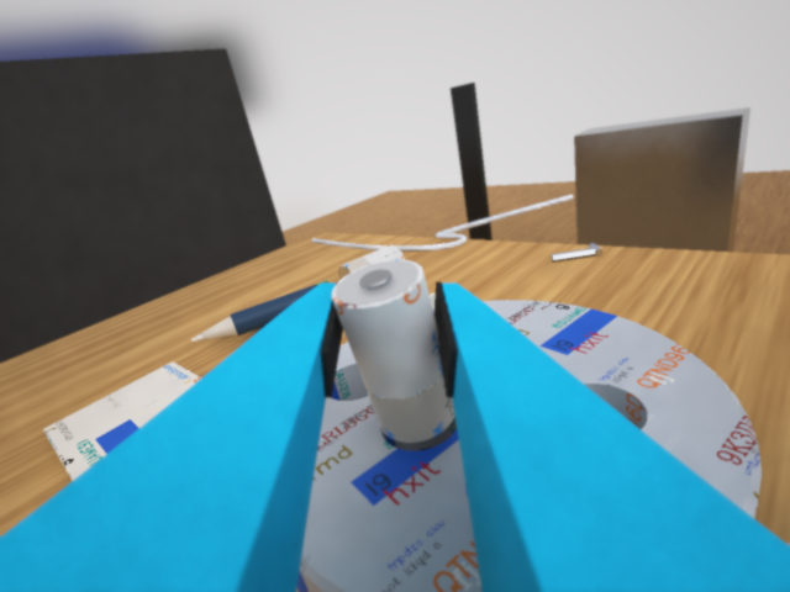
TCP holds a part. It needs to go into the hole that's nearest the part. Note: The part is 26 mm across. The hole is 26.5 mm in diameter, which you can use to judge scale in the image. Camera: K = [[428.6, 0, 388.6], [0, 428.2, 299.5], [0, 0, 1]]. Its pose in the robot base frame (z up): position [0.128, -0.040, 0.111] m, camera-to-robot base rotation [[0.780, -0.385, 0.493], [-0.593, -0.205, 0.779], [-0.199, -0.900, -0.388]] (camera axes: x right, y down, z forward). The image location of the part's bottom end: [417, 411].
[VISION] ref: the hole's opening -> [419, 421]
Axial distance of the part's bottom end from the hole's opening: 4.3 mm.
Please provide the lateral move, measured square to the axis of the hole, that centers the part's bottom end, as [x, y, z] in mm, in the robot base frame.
[0.1, 0.2, 0.0]

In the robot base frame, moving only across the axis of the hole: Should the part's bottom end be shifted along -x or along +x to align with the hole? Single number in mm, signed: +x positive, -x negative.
0.1

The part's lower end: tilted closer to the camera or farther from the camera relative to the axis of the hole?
farther

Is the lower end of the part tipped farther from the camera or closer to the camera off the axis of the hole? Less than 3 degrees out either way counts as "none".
farther

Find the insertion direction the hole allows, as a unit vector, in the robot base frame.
[0.00, 0.00, -1.00]

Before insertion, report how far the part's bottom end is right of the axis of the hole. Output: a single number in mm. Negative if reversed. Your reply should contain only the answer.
0.0

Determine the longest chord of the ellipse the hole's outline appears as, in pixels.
79 px

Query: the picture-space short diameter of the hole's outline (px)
52 px

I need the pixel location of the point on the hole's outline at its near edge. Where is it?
[425, 449]

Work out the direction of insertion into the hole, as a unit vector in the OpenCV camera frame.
[0.20, 0.90, 0.39]

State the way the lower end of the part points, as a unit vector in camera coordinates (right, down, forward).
[0.25, 0.84, 0.48]

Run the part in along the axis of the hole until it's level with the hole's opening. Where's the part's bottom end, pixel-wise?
[419, 422]

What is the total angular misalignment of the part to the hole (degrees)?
7 degrees
